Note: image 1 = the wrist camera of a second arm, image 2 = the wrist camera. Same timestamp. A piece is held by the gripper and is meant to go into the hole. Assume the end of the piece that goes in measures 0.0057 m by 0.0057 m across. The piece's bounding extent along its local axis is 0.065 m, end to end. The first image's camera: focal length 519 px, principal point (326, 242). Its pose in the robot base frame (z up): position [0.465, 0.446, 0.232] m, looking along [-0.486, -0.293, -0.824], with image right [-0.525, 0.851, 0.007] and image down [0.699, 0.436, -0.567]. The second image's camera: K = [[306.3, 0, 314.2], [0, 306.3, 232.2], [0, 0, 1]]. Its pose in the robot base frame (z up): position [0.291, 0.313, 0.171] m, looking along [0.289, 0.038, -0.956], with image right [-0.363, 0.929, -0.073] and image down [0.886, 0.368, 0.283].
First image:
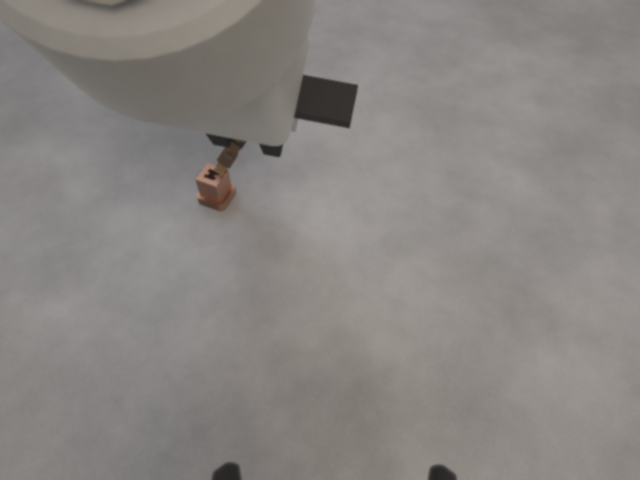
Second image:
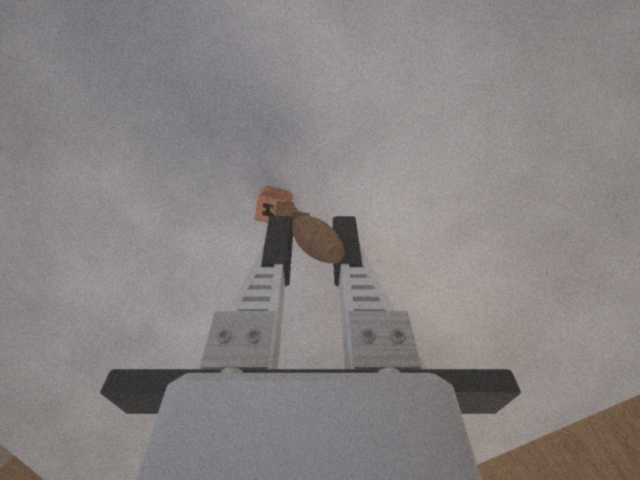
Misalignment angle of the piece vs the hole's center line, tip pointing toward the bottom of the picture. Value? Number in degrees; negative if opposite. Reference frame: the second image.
-3
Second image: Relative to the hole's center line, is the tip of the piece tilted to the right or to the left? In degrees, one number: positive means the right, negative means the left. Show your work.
Tip at (276, 205)
50 mm back along its center line: (316, 238)
If it were straight, that would be at (248, 234)
The difference has a component of 65.0 px to the right
At about 2.78 px/mm, that's 65.0 / 2.78 = 23.4 mm
Its back end leans asin(23.4 / 50) = 28° that way, so its tip points to the left
So: -28
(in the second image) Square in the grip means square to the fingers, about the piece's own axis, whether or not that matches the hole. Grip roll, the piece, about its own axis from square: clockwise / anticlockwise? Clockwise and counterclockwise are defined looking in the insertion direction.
clockwise
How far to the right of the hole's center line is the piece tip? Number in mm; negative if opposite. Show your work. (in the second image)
Tip at (276, 205), hole at (268, 210)
Gap along the axis ≈ 1.4 mm
Pushed straight in, it lands at (276, 205)
Its miss has a component of 8.0 px to the right
Scale that way ≈ 1.93 px/mm
Offset = 8.0 / 1.93 = 4.1 mm
So: 4.1
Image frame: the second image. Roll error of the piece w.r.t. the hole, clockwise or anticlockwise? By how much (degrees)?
anticlockwise, 3°
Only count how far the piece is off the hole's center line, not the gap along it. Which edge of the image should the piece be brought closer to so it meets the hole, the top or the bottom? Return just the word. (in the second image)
bottom
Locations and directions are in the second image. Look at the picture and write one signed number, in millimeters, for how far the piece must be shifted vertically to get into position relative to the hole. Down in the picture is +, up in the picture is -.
+3.0 mm
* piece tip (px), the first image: (220, 169)
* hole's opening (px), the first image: (211, 174)
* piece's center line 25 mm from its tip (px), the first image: (234, 145)
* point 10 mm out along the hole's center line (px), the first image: (208, 161)
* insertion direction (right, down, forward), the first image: [-0.01, 0.57, 0.82]
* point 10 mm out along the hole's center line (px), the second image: (264, 215)
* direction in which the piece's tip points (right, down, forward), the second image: [-0.40, -0.32, 0.86]
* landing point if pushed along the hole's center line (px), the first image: (220, 171)
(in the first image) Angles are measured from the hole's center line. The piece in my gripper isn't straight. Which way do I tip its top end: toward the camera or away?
Away from the camera.
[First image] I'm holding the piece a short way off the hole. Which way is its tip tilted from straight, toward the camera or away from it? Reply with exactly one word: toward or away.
away
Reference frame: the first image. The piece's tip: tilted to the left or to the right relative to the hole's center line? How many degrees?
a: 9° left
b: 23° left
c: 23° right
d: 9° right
b
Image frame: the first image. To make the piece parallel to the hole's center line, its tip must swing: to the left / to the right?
right
